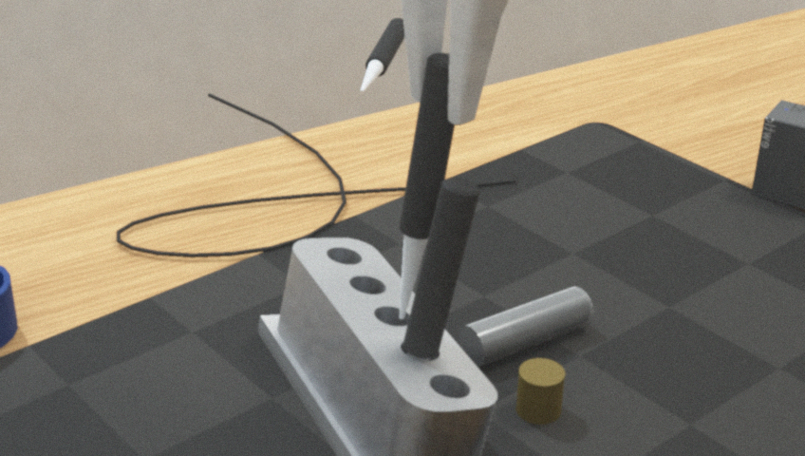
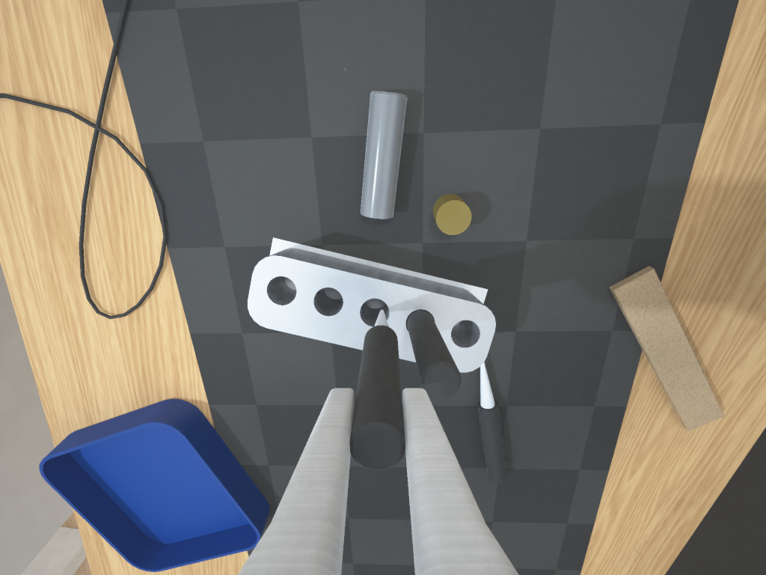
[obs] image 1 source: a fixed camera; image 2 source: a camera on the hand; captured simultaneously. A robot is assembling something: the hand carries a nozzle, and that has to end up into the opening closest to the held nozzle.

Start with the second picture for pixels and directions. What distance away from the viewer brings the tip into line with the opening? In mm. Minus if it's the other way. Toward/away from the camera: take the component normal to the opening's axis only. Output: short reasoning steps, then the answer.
The second picture: tip at (382, 311), opening at (374, 312)
The first picture: tip at (401, 317), opening at (393, 316)
Let g be the gap along the axis, d the offset away from the second picture's camera, and s the offset to the right in the second picture
s ≈ 3.7 mm
In the second picture it looks -0.8 mm out along the axis: 0.26 g + 0.96 d - 0.04 s = -0.8
In the first picture it looks 0.1 mm out along the axis: 0.88 g - 0.34 d - 0.34 s = 0.1
Solving: g = 1.2 mm, d = -1.0 mm
Final answer: 1.0
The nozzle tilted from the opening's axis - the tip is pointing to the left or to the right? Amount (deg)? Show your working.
Tip at (382, 311)
50 mm back along its center line: (380, 354)
If it were straight, that would be at (383, 346)
The difference has a component of 2.5 px to the left
At about 2.71 px/mm, that's 2.5 / 2.71 = 0.9 mm
Its back end leans asin(0.9 / 50) = 1° that way, so its tip points to the right
Final answer: 1 degree right
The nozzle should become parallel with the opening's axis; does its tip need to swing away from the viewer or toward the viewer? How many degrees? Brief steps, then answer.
If it were straight, the nozzle would be seen about 15° from end-on
It's seen about 18° from end-on
Its back end leans 18 - 15 = 3° away from the viewer, so its tip points toward the viewer
Final answer: 3 degrees away
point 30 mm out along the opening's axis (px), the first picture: (409, 246)
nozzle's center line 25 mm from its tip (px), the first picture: (411, 259)
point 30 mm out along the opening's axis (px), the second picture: (373, 331)
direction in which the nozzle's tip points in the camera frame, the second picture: [0.02, -0.26, 0.96]
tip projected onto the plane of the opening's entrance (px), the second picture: (382, 310)
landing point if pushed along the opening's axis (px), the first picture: (401, 320)
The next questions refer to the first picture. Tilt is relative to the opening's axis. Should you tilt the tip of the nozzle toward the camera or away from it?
toward
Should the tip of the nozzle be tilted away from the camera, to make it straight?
No
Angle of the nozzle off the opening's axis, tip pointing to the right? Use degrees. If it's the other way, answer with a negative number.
3
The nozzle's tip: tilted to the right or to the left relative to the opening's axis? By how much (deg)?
3 degrees right
